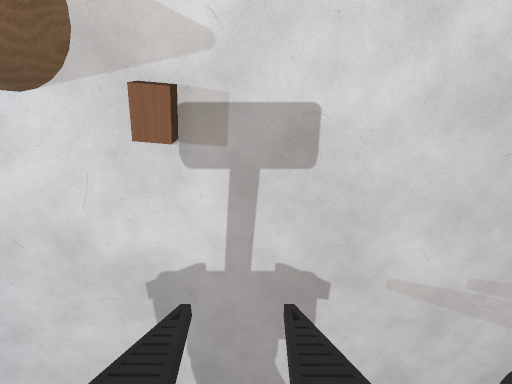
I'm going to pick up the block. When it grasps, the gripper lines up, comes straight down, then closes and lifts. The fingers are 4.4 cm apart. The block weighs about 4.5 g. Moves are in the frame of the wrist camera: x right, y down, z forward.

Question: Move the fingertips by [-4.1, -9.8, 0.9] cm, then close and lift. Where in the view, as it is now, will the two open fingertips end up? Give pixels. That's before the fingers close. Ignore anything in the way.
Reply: [114, 110] and [201, 110]

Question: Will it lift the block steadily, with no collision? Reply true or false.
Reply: true

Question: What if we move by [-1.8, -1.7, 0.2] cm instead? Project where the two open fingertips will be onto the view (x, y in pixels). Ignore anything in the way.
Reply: [155, 273] and [246, 274]

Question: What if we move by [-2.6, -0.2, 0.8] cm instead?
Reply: [142, 300] and [229, 300]

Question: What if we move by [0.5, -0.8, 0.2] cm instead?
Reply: [203, 292] and [294, 292]

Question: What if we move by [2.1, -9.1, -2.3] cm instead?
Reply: [230, 103] and [341, 102]

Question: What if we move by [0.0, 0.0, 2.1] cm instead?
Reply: [199, 294] and [280, 294]
